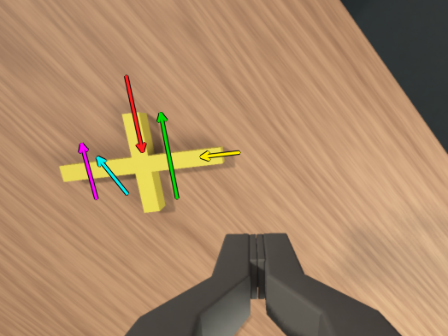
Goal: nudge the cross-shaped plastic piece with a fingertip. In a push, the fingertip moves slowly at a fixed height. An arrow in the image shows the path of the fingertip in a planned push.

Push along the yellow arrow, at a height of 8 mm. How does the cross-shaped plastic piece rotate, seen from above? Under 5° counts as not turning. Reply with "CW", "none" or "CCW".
none
